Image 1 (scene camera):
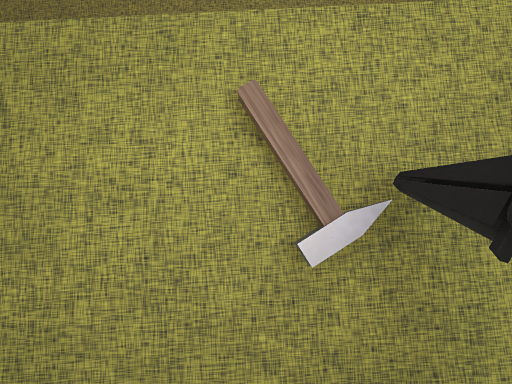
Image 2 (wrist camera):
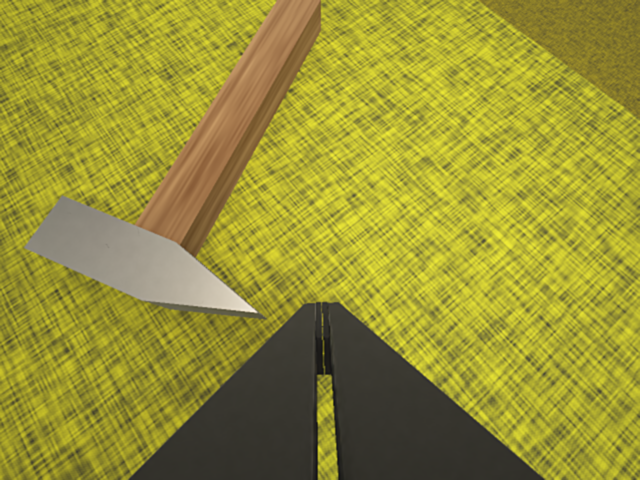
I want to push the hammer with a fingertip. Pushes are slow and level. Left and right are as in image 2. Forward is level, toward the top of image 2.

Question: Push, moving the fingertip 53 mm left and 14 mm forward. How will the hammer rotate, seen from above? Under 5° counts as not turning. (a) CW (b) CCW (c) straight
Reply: a

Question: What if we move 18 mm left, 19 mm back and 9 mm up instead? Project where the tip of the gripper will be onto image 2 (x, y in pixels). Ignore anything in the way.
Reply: [273, 367]

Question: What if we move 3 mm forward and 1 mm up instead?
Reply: [322, 311]
